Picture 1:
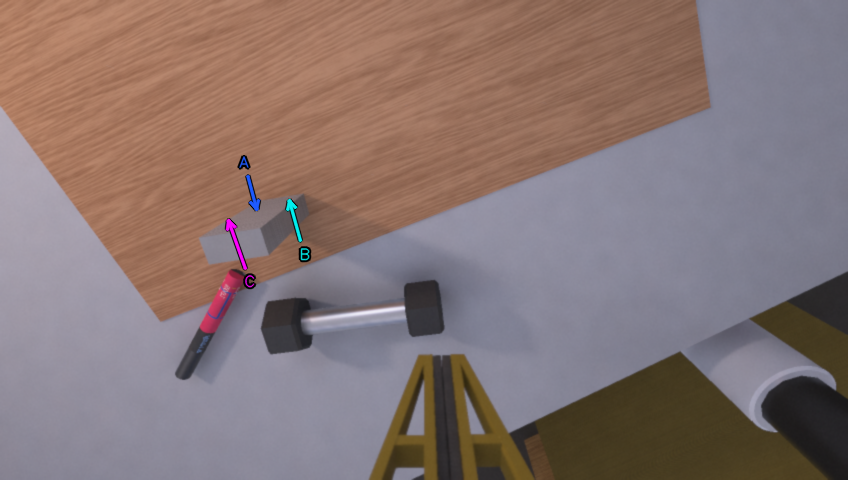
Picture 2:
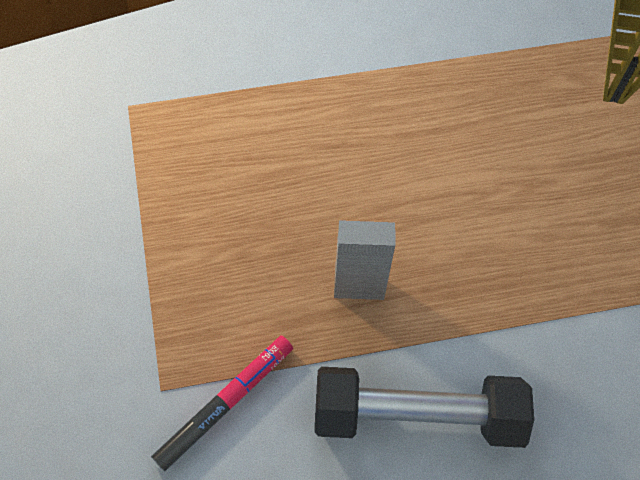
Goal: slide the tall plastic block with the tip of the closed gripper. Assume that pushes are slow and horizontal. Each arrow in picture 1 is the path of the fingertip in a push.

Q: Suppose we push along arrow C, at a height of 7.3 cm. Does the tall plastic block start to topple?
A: Yes
